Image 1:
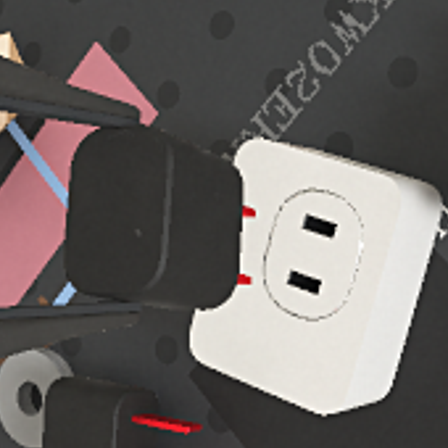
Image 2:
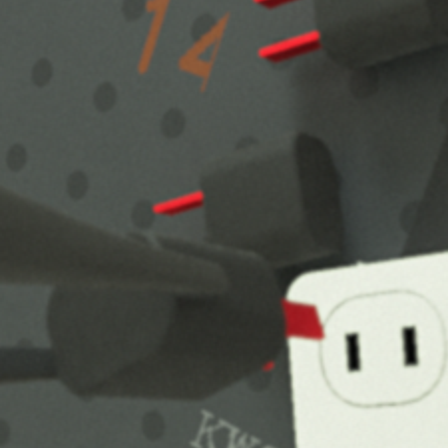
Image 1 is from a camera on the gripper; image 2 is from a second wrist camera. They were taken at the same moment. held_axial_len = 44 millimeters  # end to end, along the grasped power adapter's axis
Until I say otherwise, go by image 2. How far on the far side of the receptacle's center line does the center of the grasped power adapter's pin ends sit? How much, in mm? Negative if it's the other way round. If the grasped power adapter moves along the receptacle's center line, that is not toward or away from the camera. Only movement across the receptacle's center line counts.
1.8
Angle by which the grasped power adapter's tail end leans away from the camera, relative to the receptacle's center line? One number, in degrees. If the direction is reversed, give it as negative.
9
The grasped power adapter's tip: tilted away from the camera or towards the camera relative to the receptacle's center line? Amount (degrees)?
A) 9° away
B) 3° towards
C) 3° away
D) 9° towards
D
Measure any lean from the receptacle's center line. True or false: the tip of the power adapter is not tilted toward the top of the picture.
True
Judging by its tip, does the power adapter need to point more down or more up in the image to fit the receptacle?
up
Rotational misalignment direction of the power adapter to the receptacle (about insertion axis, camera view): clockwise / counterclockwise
counterclockwise
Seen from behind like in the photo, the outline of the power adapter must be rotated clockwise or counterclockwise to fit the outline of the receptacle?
clockwise
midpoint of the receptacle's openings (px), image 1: (311, 254)
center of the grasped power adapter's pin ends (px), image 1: (239, 247)
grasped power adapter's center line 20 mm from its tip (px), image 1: (188, 231)
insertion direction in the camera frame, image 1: [0.51, 0.00, 0.86]
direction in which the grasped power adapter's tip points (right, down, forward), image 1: [0.41, 0.12, 0.90]
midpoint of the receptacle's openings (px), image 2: (381, 349)
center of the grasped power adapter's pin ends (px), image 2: (292, 337)
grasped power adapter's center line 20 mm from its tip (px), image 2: (215, 328)
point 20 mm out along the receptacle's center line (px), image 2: (333, 347)
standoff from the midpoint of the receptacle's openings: 32.0 mm
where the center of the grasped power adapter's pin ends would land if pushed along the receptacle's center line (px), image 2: (373, 342)
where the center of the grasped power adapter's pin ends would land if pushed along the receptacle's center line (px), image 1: (319, 249)
